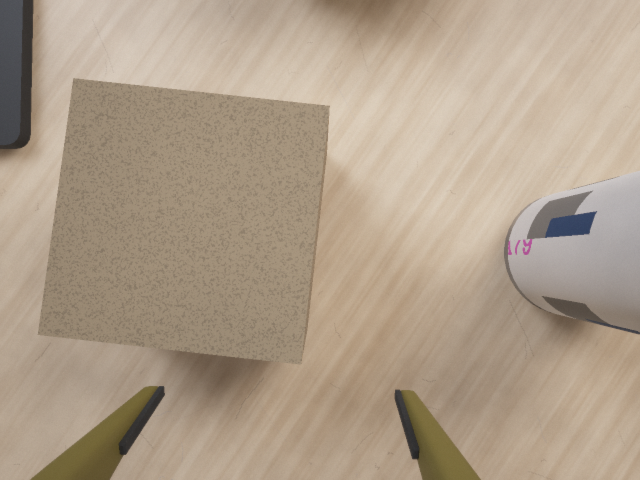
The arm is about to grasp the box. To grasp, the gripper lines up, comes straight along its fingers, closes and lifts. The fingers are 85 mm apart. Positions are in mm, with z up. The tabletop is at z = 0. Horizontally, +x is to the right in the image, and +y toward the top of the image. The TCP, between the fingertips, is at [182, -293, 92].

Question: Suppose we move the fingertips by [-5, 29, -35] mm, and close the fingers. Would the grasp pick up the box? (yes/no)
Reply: no
